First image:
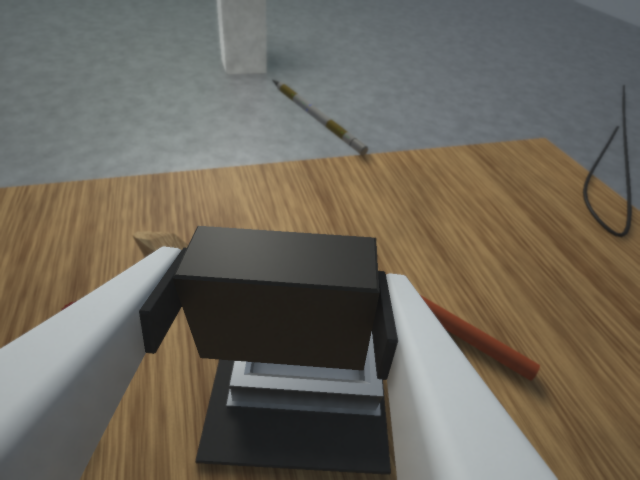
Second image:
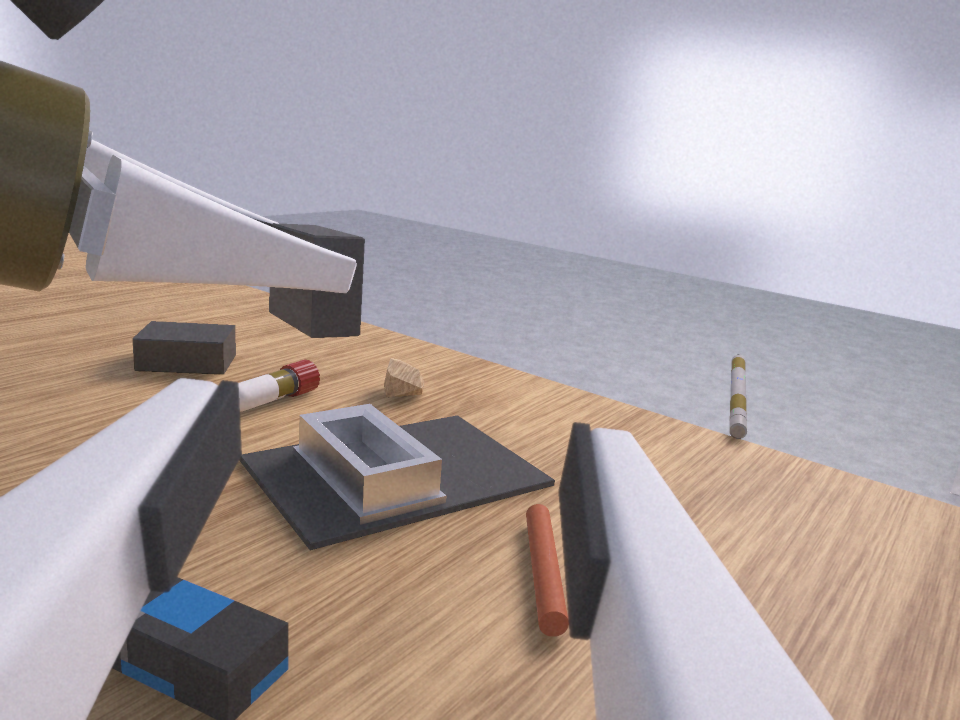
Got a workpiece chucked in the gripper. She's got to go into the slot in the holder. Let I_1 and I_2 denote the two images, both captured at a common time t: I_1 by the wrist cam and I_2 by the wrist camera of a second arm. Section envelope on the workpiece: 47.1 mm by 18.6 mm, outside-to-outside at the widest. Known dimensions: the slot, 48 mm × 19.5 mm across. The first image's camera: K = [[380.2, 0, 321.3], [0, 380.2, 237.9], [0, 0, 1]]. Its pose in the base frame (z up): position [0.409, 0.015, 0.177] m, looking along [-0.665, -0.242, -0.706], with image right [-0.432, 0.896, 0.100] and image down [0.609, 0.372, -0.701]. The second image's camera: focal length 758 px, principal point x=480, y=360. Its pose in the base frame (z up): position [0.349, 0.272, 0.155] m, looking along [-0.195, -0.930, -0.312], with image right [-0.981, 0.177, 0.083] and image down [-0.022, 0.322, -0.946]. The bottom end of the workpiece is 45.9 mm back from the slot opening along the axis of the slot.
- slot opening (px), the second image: x=367, y=436

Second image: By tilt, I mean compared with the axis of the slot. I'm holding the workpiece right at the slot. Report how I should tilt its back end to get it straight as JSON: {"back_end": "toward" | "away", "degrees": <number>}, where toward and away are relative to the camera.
{"back_end": "toward", "degrees": 5}

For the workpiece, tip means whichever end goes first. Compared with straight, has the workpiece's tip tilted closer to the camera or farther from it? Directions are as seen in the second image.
Closer to the camera.
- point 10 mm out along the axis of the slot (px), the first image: x=311, y=340
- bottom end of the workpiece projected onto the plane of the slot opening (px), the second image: x=310, y=435
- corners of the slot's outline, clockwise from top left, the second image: x=320, y=418, x=362, y=411, x=418, y=455, x=372, y=464
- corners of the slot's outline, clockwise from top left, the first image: x=256, y=328, x=363, y=336, x=365, y=378, x=249, y=370
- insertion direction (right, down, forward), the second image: [-0.08, 0.95, 0.31]
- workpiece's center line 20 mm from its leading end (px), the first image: x=283, y=295
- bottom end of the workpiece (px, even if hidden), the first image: x=285, y=337
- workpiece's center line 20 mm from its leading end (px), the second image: x=314, y=271
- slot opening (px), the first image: x=309, y=352
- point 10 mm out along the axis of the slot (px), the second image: x=368, y=413
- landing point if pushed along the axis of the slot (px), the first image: x=281, y=398
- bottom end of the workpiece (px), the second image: x=312, y=324

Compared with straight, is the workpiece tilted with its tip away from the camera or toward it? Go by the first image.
It's tilted with its tip toward the camera.
